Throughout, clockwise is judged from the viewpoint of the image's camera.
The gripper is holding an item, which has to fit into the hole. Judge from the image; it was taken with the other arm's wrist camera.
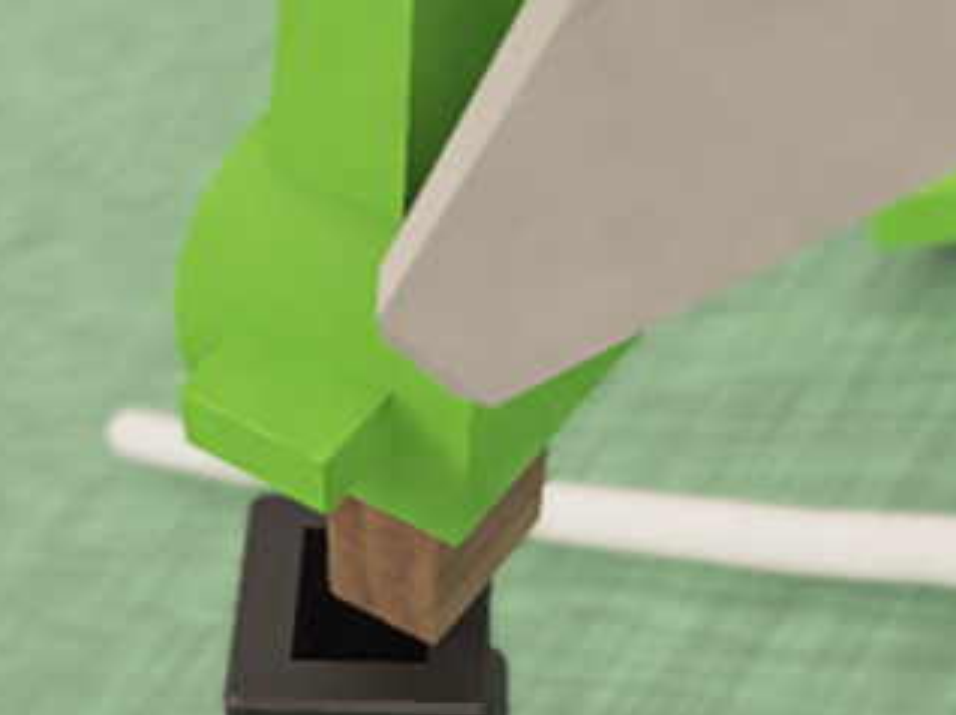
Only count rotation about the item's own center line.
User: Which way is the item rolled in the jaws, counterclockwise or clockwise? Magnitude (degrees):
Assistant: 31.9° clockwise
